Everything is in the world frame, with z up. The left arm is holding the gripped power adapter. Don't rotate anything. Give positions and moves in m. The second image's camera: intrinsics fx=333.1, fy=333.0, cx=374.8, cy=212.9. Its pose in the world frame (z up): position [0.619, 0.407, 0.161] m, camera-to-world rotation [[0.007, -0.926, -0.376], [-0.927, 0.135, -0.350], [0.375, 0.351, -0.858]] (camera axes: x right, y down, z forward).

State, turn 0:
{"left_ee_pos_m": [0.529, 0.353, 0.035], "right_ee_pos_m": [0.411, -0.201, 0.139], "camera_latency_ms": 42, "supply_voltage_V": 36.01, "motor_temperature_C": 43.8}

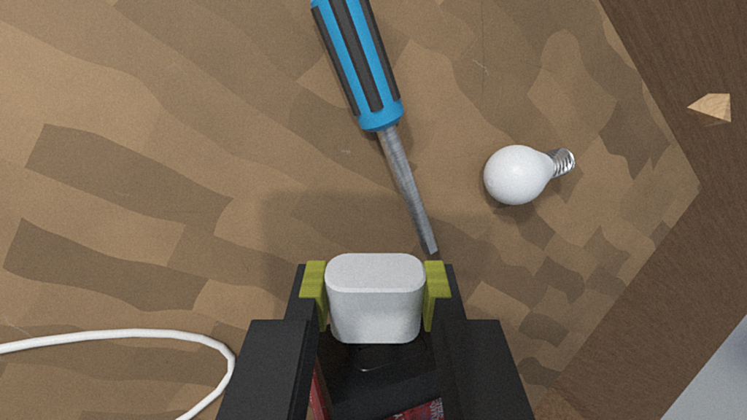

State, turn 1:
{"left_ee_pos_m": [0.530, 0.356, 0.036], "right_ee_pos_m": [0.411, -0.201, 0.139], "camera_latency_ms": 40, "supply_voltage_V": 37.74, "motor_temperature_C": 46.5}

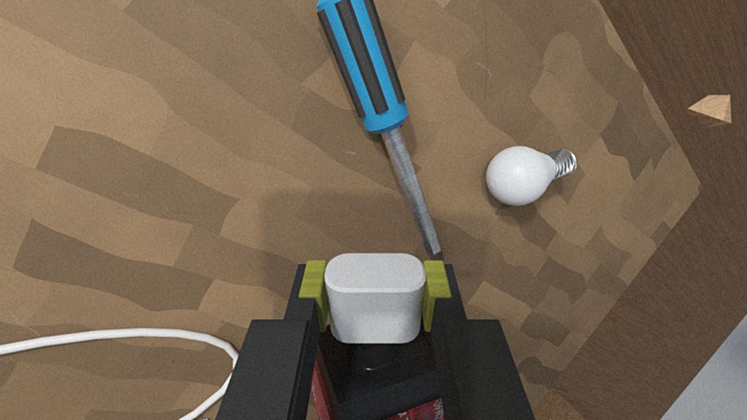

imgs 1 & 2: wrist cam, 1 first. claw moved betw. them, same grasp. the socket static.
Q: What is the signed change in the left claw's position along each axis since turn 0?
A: [0.001, 0.003, 0.001]
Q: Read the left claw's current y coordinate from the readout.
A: 0.356
